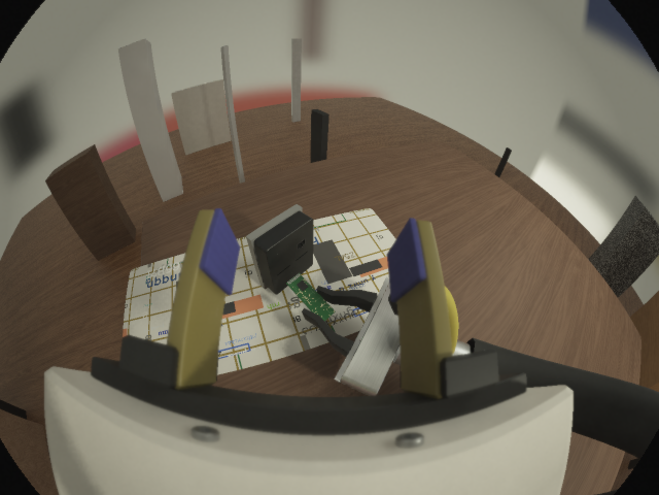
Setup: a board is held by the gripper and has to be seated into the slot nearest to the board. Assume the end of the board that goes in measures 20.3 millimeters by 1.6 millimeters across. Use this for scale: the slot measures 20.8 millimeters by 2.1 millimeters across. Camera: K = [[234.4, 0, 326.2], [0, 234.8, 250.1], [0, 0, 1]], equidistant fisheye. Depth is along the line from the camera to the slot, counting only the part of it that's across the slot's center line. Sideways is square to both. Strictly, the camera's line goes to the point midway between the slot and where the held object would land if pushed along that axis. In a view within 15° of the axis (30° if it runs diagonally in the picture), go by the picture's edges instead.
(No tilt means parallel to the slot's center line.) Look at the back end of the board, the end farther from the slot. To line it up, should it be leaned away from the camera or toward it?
Toward it
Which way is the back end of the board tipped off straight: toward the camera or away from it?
The back end is tipped away from the camera.
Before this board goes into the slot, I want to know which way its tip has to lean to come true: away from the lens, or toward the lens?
Away from the lens
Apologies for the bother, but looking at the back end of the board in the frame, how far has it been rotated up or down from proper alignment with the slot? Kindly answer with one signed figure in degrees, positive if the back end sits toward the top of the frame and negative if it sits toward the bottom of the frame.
-8°
